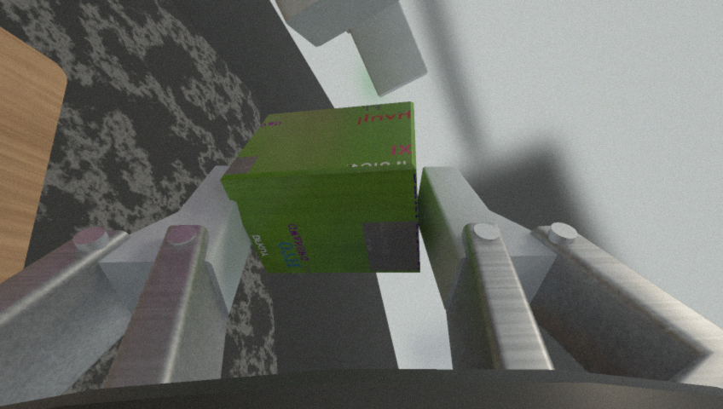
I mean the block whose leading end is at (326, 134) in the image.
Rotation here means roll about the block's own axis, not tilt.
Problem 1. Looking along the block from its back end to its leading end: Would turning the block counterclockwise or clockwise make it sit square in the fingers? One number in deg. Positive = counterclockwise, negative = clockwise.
-10

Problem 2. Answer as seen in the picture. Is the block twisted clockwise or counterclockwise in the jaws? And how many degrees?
10° clockwise

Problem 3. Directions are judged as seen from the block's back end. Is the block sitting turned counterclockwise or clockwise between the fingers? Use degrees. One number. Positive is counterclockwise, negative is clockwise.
10

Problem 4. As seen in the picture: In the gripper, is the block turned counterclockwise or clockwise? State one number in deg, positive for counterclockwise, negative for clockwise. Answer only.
-10
